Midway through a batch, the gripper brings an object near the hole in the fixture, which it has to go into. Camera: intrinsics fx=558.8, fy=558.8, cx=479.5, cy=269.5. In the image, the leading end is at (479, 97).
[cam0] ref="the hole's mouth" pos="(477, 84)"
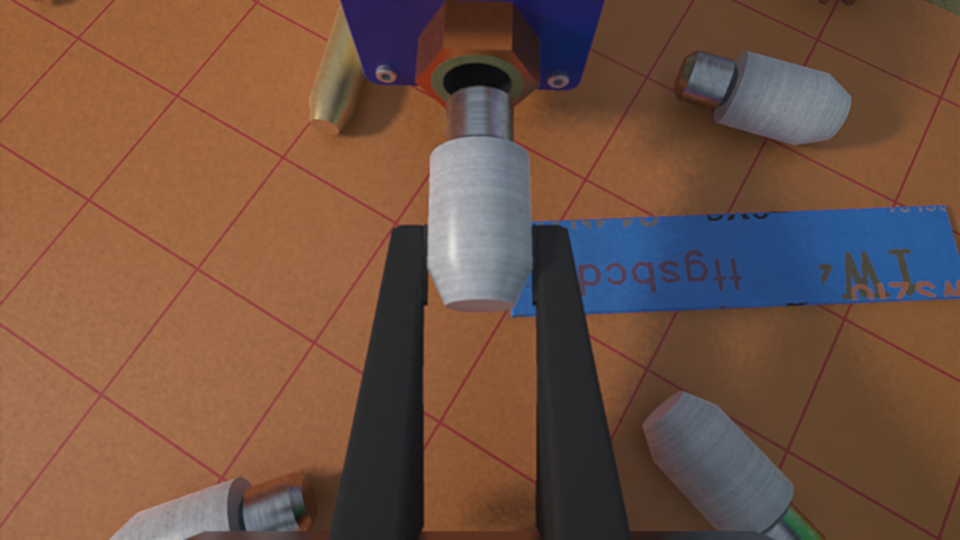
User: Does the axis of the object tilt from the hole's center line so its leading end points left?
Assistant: yes
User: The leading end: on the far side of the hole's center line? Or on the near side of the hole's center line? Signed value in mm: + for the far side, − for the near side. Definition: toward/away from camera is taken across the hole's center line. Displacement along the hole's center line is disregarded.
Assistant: +1.3
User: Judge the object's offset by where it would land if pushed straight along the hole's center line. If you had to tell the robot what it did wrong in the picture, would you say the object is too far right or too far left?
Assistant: I'd say it's too far right.
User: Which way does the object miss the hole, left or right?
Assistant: right
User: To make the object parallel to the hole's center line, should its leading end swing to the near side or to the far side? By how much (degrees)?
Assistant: 0°
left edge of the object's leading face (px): (456, 96)
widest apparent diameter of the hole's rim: 70 px
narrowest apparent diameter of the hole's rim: 41 px
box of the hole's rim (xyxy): [442, 62, 512, 103]
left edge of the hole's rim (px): (442, 82)
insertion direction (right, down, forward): [0.04, -0.96, 0.27]
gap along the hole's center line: 2.1 mm
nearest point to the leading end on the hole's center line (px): (477, 93)
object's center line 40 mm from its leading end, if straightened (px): (472, 290)
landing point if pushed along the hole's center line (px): (480, 88)
